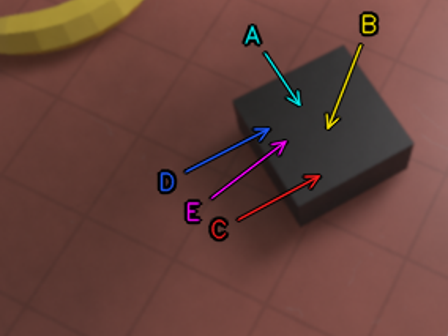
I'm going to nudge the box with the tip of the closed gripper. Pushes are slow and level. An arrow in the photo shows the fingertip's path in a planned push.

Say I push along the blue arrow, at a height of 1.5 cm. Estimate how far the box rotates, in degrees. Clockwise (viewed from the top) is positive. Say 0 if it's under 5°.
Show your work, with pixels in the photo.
The push goes from (185, 171) to (268, 129).
In the photo, it goes mostly right.
The center of mass is at (322, 135).
The push's line passes above the center of mass.
Pushing right, above the center of mass, turns it clockwise.
Answer: 11
